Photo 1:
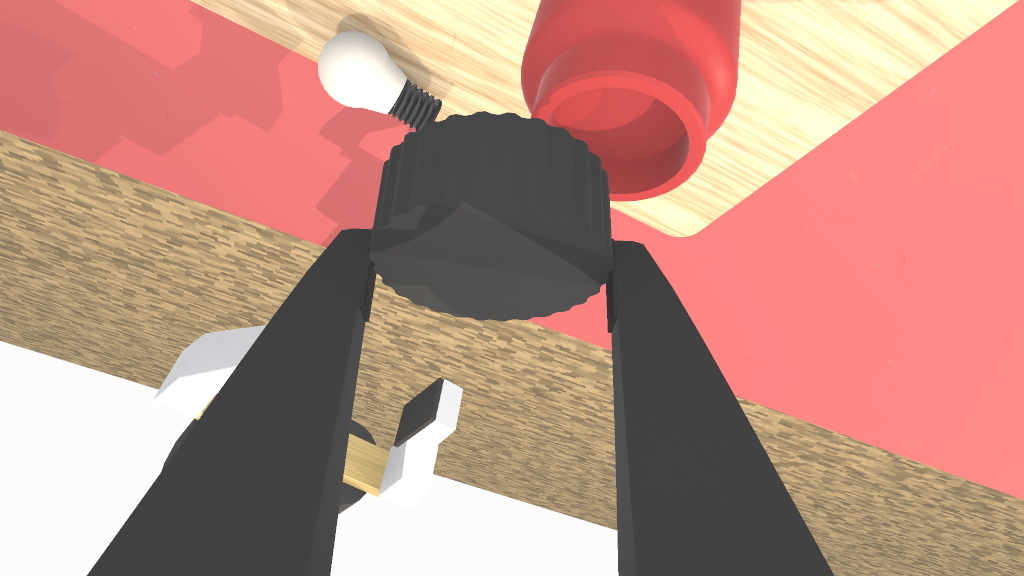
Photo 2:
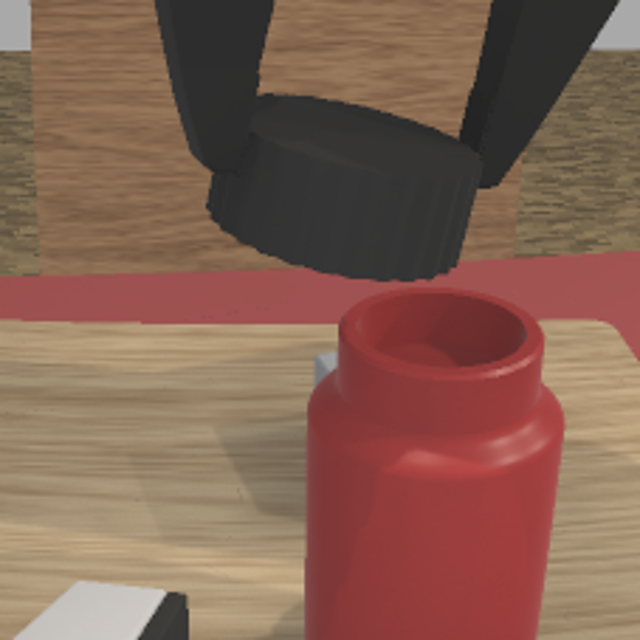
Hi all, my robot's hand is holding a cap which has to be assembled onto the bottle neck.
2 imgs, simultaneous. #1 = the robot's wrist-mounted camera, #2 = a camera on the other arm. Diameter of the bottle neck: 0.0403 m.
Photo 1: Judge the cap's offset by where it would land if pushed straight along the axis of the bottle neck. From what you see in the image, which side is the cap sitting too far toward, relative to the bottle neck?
The left
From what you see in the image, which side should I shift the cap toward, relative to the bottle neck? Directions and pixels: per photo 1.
The right
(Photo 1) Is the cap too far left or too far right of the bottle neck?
left
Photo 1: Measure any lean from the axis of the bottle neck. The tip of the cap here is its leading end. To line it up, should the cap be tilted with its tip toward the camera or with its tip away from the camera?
Tilt it 2° with its tip away from the camera.
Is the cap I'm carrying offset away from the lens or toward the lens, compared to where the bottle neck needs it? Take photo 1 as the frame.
It's offset toward the lens.
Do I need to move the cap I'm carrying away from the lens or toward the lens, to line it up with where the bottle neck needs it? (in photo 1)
I need to move it away from the lens.
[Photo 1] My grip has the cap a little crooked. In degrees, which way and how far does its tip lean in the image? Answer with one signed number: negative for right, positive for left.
11°
